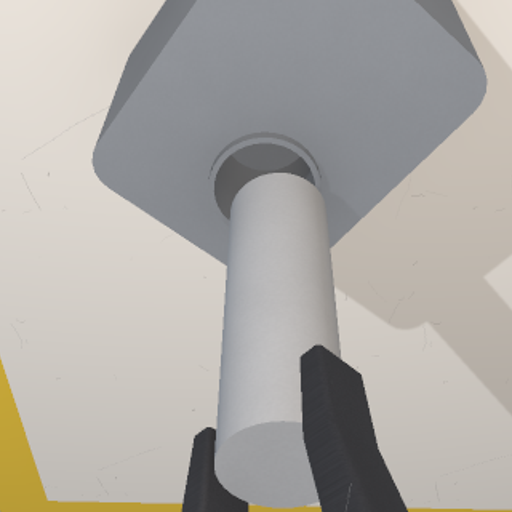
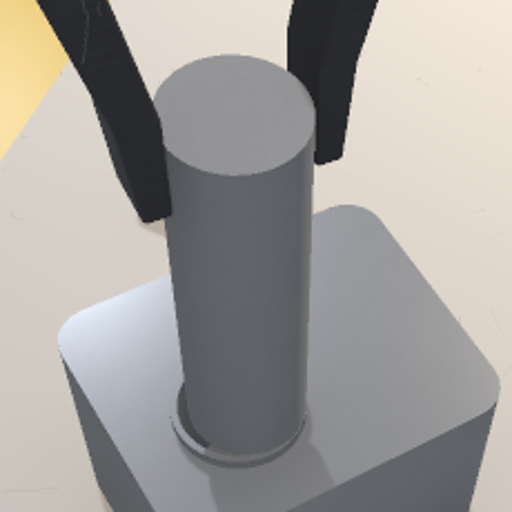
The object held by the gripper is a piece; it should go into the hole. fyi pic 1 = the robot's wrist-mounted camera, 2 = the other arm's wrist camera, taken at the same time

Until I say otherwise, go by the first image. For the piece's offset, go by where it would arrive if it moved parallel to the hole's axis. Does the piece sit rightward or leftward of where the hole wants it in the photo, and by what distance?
Rightward, 4 mm
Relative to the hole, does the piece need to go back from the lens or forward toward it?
Forward toward the lens, 3 mm.
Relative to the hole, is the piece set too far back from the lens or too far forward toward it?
Too far back from the lens, 3 mm.
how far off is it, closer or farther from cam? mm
farther, 3 mm
